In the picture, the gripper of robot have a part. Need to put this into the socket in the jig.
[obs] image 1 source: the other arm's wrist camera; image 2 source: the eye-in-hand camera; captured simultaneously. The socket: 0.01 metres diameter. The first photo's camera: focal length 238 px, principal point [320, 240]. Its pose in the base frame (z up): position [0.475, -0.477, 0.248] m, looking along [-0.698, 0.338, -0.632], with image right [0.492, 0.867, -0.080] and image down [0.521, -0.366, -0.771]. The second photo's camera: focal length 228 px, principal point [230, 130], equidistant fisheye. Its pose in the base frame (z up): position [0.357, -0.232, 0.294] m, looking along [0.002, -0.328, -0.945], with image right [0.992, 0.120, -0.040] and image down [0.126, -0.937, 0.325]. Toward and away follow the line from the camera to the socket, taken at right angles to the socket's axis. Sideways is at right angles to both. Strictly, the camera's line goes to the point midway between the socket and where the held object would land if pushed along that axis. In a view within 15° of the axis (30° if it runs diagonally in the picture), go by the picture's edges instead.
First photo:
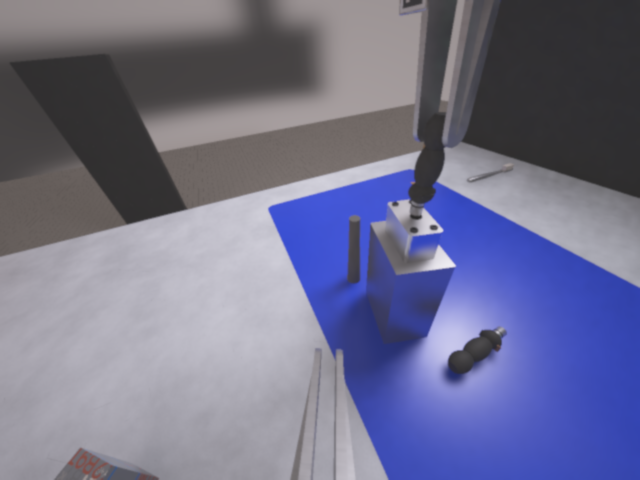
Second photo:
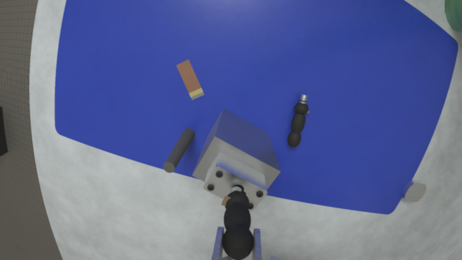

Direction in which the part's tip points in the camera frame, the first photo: [0.00, 0.78, 0.62]
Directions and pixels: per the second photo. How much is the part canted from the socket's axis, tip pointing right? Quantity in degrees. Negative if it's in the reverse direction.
-2
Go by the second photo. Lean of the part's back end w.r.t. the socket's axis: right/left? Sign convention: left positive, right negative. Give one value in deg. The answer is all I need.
-2
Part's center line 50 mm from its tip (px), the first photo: [434, 149]
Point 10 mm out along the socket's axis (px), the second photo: [237, 196]
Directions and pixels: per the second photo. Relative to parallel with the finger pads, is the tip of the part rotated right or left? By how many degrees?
Left, 4 degrees
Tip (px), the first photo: [415, 212]
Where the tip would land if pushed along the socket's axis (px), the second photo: [236, 189]
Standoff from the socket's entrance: 2.9 mm
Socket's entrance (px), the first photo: [416, 216]
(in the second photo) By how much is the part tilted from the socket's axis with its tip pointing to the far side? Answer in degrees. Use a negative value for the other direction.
4
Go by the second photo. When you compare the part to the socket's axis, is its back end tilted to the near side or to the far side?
Near side
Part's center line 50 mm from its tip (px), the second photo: [237, 230]
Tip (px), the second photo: [236, 191]
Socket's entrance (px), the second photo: [238, 189]
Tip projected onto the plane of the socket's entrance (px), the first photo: [414, 215]
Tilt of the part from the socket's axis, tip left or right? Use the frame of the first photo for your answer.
Left
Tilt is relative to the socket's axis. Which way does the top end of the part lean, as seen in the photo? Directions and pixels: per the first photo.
Right
